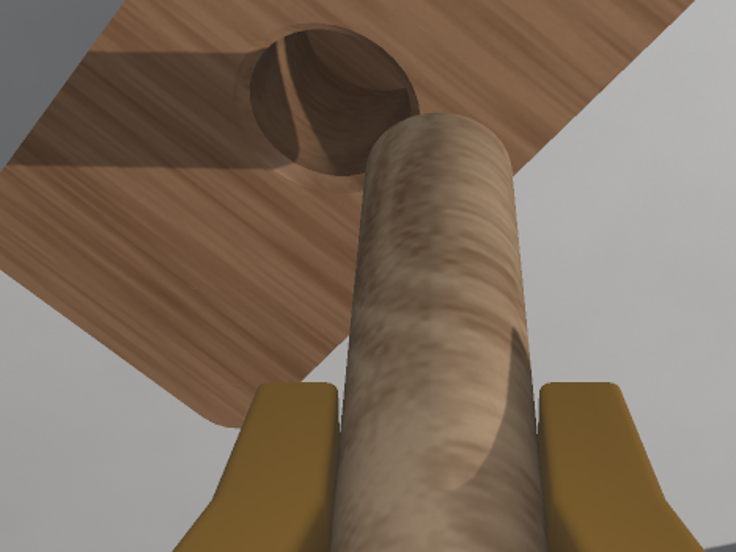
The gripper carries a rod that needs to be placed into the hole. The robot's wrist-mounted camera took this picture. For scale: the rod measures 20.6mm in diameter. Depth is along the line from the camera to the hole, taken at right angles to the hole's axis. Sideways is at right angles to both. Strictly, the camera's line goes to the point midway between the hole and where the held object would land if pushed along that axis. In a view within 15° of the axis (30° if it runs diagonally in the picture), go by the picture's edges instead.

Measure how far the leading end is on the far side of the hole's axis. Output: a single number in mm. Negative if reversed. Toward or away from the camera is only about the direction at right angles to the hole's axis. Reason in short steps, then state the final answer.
Leading end at (438, 169), hole at (325, 110)
Gap along the axis ≈ 15.1 mm
Pushed straight in, it lands at (459, 116)
Its miss has a component of 52.4 px to the near side
Scale that way ≈ 5.48 px/mm
Offset = 52.4 / 5.48 = 9.6 mm
Answer: -9.6

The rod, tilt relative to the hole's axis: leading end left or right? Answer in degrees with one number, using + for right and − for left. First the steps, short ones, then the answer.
Leading end at (438, 169)
50 mm back along its center line: (438, 428)
If it were straight, that would be at (342, 420)
The difference has a component of 89.4 px right
At about 9.45 px/mm, that's 89.4 / 9.45 = 9.5 mm
Its back end leans asin(9.5 / 50) = 11° that way, so its leading end points left
Answer: -11

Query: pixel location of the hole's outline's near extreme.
(355, 44)

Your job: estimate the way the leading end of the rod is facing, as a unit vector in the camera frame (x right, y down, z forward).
[0.00, -0.43, 0.90]

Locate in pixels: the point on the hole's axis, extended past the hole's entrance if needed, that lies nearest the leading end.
(296, 161)
